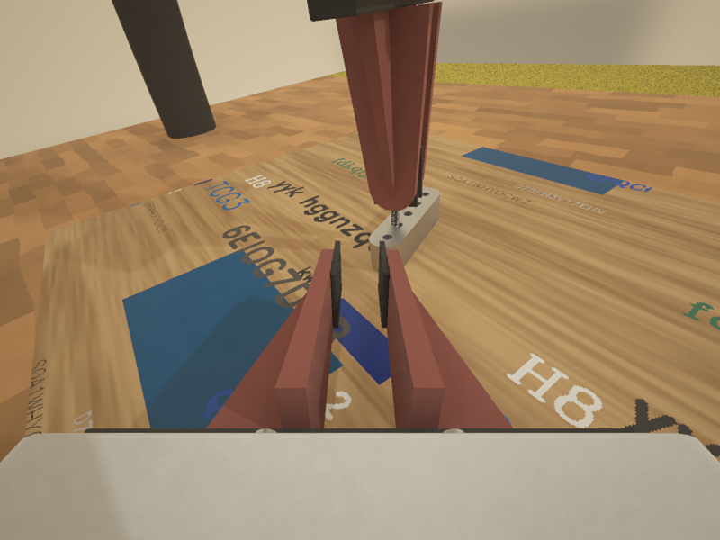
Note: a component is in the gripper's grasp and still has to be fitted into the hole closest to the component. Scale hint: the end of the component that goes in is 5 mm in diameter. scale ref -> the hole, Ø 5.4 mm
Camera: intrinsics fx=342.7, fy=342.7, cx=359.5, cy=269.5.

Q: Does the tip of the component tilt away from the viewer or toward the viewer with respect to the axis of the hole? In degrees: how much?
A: Can't tell exactly from this view: somewhere between 7° toward and 24° away. A closer look or another angle would help.
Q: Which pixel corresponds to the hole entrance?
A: x=398, y=224
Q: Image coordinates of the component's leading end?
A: x=394, y=224
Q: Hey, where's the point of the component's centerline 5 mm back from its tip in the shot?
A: x=395, y=217
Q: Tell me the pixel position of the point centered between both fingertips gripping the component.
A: x=398, y=200
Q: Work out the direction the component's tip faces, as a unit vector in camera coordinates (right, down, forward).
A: [0.03, 0.76, 0.65]
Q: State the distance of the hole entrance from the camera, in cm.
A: 19.6 cm
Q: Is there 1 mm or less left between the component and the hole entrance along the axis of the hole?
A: Yes
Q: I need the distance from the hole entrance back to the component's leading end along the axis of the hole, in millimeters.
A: 0
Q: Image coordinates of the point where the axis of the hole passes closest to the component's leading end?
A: x=398, y=224
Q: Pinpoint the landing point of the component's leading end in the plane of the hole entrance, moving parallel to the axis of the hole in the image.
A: x=394, y=225
